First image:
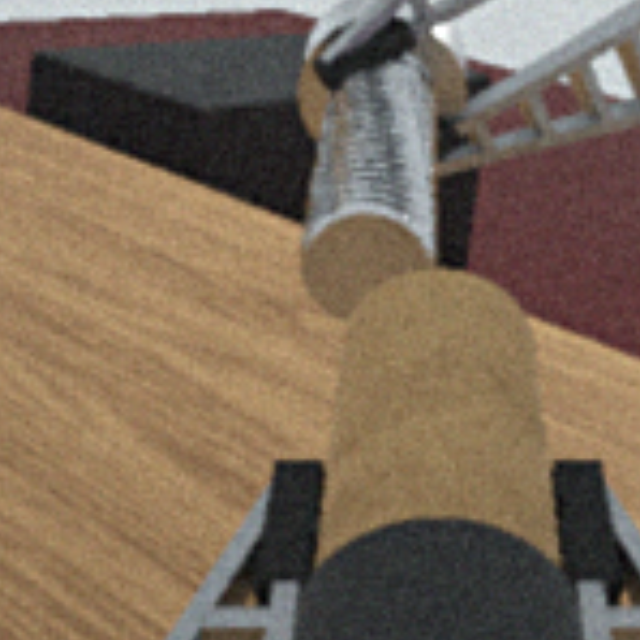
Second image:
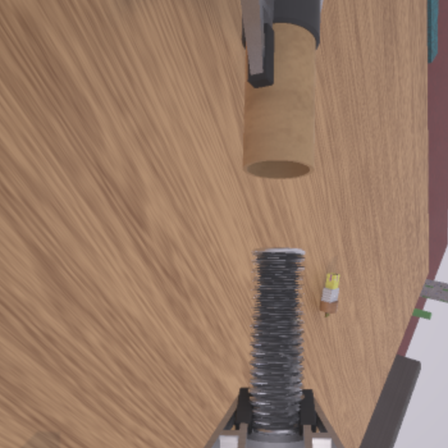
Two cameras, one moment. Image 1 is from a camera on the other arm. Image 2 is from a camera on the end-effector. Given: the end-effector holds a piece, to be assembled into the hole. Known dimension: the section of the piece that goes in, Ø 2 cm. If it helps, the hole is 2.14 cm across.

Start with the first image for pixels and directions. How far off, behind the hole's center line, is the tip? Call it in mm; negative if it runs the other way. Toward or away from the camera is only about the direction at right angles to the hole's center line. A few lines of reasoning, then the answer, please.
The first image: tip at (366, 269), hole at (438, 355)
The second image: tip at (278, 250), hole at (278, 170)
Let g be the gap along the axis, d the offset away from the first image's camera, and s the offset to the right in the first image
s ≈ -10.0 mm
In the first image it looks 11.7 mm out along the axis: 0.56 g - 0.83 d - 0.04 s = 11.7
In the second image it looks 28.1 mm out along the axis: 0.96 g + 0.12 d - 0.25 s = 28.1
Solving: g = 26.2 mm, d = 4.0 mm
So: 4.0

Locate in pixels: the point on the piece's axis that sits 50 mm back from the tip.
(380, 121)

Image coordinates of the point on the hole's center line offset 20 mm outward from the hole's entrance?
(438, 270)

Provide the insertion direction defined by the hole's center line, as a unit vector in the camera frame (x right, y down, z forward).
[0.00, 0.32, -0.95]

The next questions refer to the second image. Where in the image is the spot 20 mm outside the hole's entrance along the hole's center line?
(277, 228)

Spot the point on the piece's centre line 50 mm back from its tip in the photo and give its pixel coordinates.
(276, 392)

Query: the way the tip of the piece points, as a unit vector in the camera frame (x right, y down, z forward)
[0.02, -1.00, 0.08]

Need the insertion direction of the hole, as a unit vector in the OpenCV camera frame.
[0.02, -1.00, 0.08]

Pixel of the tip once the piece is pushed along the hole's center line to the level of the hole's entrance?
(279, 178)

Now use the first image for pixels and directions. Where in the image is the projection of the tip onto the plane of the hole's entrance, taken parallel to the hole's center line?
(356, 379)
